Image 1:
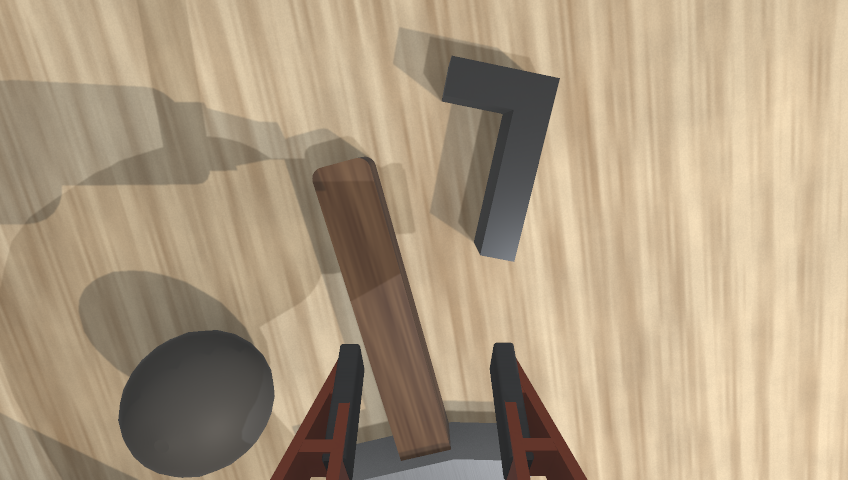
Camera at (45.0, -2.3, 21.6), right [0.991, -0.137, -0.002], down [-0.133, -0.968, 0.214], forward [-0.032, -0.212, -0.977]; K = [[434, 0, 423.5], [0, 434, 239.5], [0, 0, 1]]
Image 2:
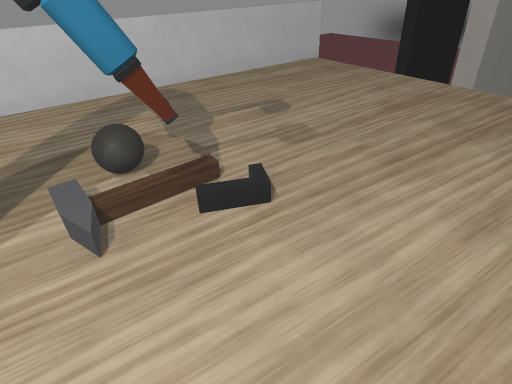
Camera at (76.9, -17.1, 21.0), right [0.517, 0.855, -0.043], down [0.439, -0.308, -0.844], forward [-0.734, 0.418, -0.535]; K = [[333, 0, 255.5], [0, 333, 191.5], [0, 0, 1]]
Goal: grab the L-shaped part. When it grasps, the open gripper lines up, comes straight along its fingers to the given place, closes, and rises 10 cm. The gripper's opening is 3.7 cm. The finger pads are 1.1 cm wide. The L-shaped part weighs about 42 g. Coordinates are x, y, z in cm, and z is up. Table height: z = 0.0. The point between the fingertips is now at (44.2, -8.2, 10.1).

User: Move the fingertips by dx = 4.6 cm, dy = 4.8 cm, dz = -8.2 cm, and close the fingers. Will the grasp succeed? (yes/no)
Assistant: yes
